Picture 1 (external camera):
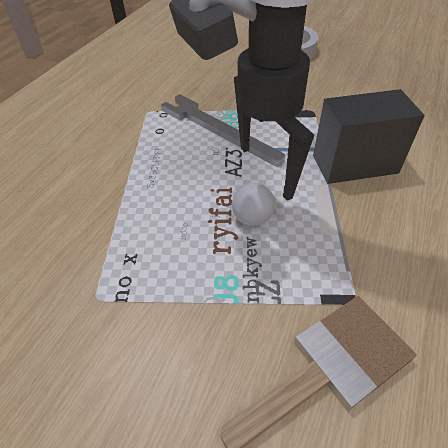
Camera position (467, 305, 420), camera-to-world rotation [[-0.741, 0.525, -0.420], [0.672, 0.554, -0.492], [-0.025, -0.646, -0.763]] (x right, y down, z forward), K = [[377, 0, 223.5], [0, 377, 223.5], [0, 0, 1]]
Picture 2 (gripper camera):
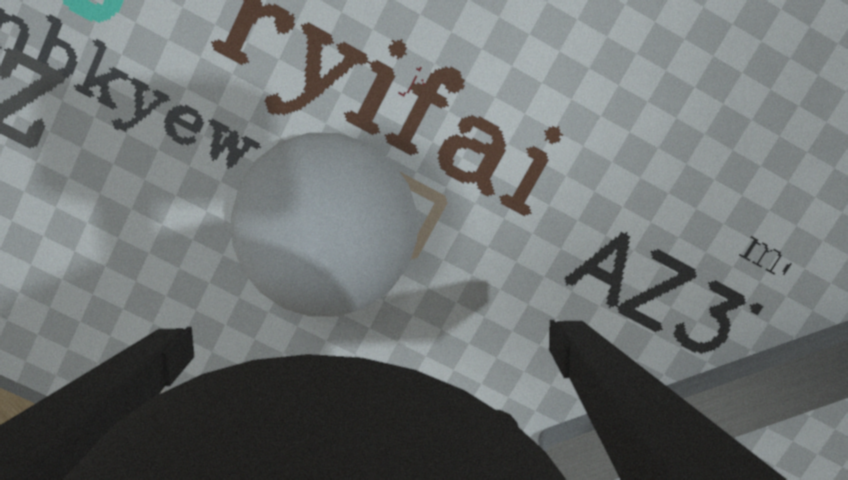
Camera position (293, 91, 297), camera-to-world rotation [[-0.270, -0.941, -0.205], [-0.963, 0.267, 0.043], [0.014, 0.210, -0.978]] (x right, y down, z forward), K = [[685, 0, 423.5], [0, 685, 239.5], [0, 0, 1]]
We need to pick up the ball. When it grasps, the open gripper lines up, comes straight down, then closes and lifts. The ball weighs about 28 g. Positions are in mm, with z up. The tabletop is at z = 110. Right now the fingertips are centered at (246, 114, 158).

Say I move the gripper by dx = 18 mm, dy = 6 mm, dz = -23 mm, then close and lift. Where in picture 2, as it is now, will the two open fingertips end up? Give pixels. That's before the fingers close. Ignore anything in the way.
(173, 245) and (487, 240)

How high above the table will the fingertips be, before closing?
25 mm

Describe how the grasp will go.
It's held firmly, and lifts cleanly.

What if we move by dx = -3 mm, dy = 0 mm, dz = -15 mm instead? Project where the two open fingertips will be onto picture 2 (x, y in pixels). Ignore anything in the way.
(217, 330) and (539, 324)

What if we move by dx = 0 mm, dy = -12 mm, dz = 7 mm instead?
(238, 339) and (612, 331)
